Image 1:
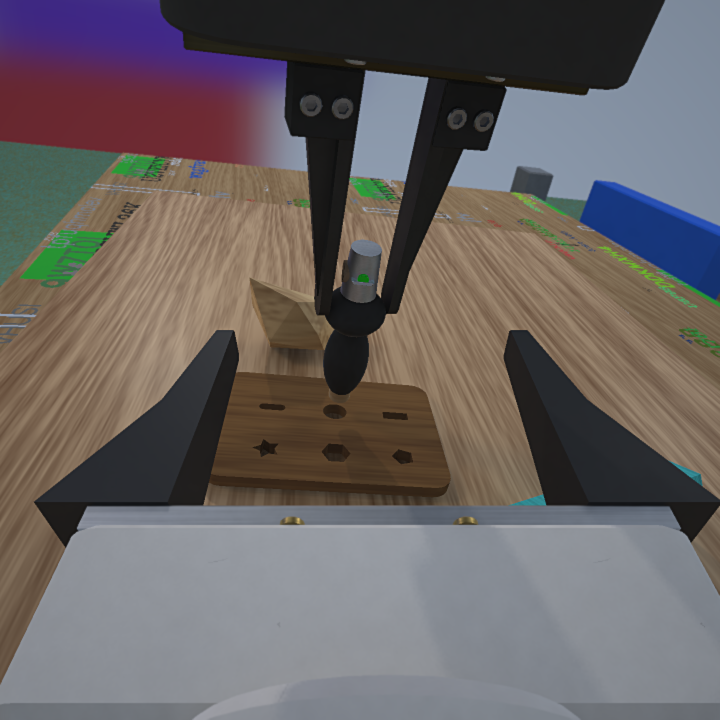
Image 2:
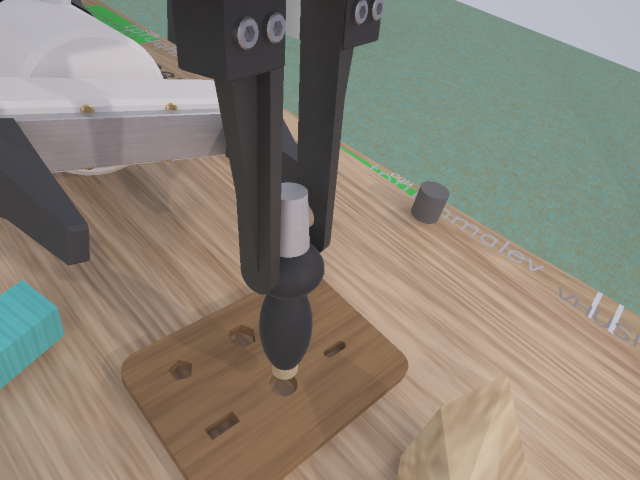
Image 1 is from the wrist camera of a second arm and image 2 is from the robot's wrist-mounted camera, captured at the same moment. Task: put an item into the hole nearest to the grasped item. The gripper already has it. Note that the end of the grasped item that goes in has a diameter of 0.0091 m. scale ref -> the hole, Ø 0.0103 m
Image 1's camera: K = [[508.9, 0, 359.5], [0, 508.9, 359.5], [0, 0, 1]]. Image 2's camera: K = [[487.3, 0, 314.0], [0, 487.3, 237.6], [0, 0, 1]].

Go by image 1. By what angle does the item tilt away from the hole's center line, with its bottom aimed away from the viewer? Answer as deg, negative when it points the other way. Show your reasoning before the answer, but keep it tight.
If it were straight, the item would be seen about 54° from end-on
It's seen about 44° from end-on
Its top leans 54 - 44 = 10° toward the viewer, so its bottom points away from the viewer
Answer: 10
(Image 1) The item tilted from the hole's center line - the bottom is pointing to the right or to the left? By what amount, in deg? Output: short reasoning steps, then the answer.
Bottom at (339, 395)
50 mm back along its center line: (356, 300)
If it were straight, that would be at (354, 287)
The difference has a component of 3.7 px to the right
At about 2.75 px/mm, that's 3.7 / 2.75 = 1.3 mm
Its top leans asin(1.3 / 50) = 1° that way, so its bottom points to the left
Answer: 1° left
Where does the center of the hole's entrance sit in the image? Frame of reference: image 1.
(334, 411)
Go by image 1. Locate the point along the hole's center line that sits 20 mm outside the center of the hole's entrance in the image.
(340, 373)
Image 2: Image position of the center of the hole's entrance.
(283, 383)
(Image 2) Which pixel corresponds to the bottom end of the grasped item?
(284, 370)
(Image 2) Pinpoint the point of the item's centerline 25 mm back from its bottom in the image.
(286, 317)
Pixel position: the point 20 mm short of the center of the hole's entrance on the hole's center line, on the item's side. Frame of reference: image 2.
(291, 351)
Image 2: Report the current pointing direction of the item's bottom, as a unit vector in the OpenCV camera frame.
[-0.05, 0.83, 0.55]
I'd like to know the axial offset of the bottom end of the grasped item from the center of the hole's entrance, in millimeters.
9.0
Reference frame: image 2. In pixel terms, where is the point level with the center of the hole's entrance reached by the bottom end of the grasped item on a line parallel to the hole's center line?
(281, 383)
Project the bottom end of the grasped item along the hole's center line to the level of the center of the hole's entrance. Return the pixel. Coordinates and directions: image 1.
(336, 412)
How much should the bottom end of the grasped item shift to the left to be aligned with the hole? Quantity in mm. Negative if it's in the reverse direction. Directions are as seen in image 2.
-0.8
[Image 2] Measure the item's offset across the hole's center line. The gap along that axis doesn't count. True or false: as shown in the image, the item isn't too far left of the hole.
False
